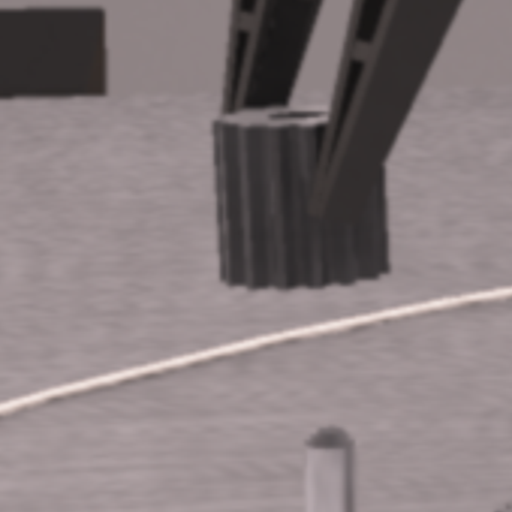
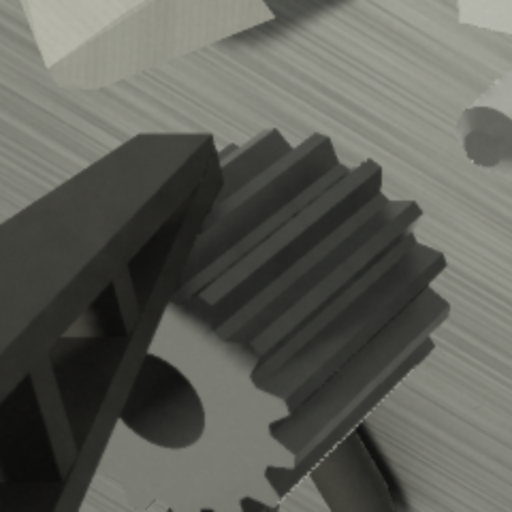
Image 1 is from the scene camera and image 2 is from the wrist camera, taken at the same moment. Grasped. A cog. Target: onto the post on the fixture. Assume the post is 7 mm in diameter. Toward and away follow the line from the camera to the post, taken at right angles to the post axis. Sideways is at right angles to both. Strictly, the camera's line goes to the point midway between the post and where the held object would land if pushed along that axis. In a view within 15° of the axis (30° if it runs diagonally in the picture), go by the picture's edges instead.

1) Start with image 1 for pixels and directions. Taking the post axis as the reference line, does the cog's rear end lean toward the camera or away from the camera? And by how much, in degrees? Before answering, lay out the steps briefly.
If it were straight, the cog would be seen about 77° from end-on
It's seen about 80° from end-on
Its rear end leans 80 - 77 = 3° away from the camera, so its leading end points toward the camera
Answer: Away, 3°
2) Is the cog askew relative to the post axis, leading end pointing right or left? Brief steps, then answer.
Leading end at (306, 275)
20 mm back along its center line: (299, 127)
If it were straight, that would be at (304, 128)
The difference has a component of 5.2 px left
At about 7.52 px/mm, that's 5.2 / 7.52 = 0.7 mm
Its rear end leans asin(0.7 / 20) = 2° that way, so its leading end points right
Answer: Right
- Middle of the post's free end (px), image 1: (330, 430)
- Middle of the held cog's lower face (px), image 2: (323, 256)
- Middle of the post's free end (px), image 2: (482, 149)
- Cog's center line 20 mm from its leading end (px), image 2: (169, 387)
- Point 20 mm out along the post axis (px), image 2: (364, 268)
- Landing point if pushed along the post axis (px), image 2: (455, 129)
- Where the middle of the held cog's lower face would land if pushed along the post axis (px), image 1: (308, 430)
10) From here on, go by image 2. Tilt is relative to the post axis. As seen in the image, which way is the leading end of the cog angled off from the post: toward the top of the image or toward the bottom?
bottom
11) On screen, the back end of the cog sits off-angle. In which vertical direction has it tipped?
Up
